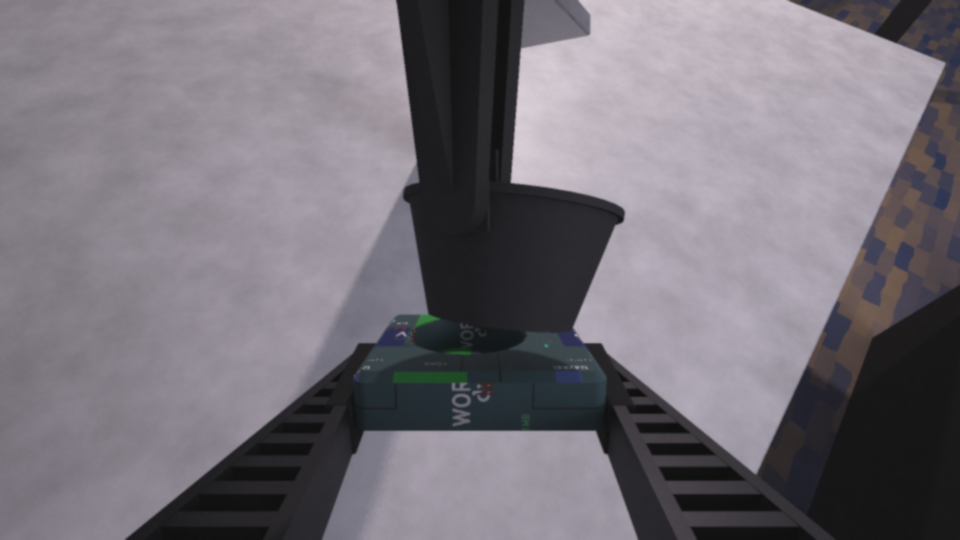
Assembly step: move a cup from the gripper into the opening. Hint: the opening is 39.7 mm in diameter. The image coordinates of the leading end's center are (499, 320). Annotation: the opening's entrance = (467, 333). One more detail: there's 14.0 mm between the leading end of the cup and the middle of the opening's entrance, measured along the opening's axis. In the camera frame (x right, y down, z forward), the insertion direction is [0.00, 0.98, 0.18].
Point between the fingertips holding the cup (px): (468, 230)
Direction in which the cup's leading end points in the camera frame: [-0.11, 0.99, 0.00]
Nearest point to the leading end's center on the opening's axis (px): (467, 292)
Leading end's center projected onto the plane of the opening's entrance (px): (499, 371)
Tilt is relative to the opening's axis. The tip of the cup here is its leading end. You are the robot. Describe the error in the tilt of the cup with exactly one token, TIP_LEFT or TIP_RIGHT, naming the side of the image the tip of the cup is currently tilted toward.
TIP_LEFT
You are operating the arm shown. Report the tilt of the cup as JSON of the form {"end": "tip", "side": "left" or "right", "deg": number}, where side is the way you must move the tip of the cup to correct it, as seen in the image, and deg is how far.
{"end": "tip", "side": "right", "deg": 6}
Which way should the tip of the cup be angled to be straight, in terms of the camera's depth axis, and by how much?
Away from the camera, 10°
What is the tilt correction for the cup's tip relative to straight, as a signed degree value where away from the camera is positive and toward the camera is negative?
+10°
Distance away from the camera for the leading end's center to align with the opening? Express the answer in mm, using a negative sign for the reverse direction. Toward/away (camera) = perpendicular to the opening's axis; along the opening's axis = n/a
32.1
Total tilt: 12°
